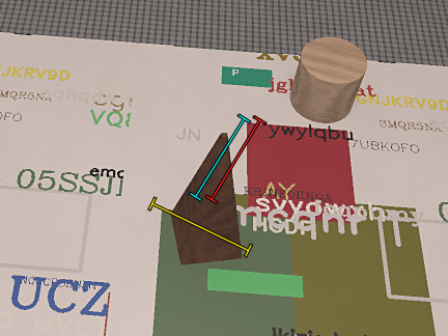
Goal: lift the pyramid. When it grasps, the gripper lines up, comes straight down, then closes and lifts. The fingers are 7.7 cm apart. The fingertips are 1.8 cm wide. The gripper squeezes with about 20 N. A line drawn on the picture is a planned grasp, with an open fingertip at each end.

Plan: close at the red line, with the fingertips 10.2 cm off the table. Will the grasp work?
No
